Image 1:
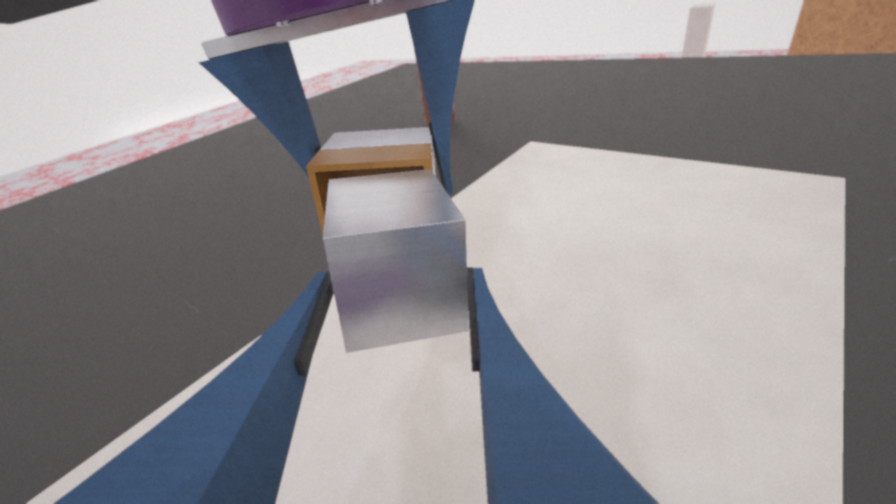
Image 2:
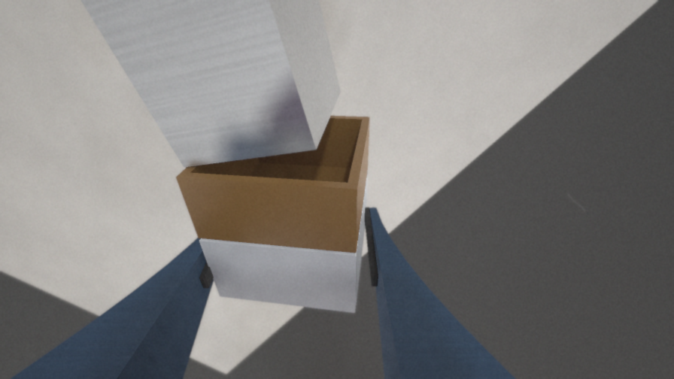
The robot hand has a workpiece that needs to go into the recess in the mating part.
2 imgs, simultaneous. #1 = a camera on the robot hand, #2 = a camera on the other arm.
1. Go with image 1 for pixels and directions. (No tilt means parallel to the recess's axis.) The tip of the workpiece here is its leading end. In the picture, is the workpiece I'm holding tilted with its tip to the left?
Yes

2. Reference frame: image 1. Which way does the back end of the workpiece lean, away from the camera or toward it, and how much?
Toward the camera, 7.5 degrees.

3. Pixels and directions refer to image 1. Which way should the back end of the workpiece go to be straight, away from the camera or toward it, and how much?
Away from the camera, 7.5 degrees.

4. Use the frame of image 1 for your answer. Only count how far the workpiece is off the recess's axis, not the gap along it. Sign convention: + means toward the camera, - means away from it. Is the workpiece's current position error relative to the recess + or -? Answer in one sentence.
The error is +.

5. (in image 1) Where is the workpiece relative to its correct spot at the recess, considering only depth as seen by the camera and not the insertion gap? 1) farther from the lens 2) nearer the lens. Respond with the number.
2

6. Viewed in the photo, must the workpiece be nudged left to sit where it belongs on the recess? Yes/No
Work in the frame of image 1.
Yes
